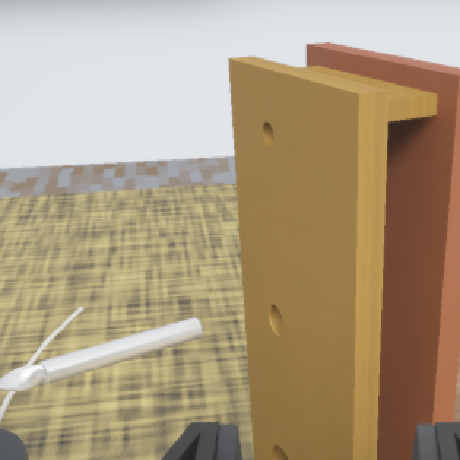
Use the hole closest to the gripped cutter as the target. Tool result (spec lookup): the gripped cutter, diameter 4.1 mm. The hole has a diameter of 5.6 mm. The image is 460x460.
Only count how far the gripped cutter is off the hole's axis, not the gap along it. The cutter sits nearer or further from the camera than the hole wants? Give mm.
Further, 3.7 mm.
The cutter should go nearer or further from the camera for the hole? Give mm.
Nearer, 3.7 mm.
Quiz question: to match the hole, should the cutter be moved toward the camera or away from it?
Toward it
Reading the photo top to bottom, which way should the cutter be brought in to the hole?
Toward the bottom
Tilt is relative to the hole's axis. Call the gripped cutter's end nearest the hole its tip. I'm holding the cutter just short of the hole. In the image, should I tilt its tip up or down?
Down
